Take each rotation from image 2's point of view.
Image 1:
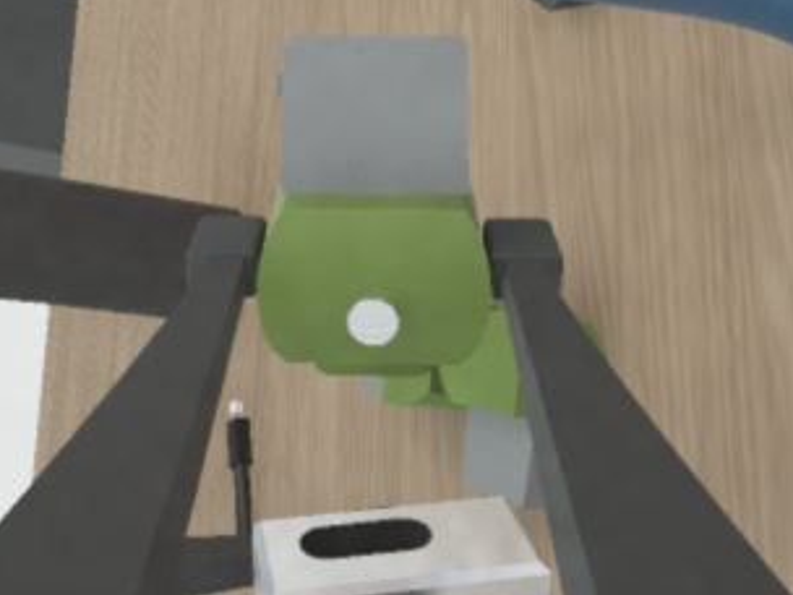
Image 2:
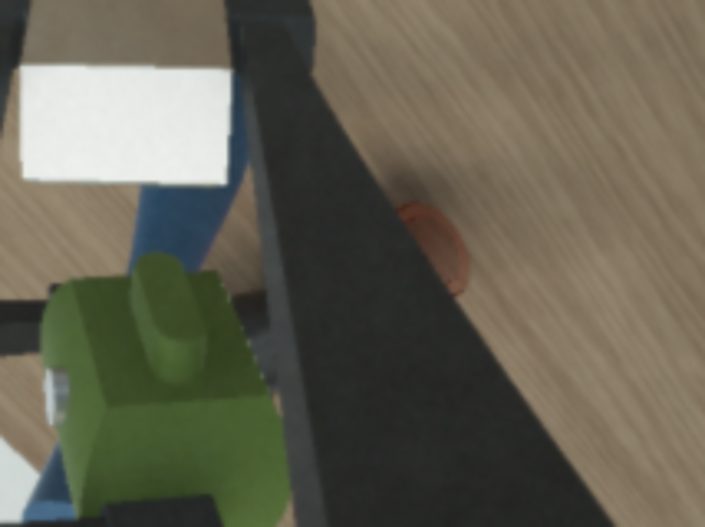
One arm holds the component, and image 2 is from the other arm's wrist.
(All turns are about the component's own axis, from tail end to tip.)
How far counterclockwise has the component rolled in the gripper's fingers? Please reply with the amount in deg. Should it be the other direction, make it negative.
0
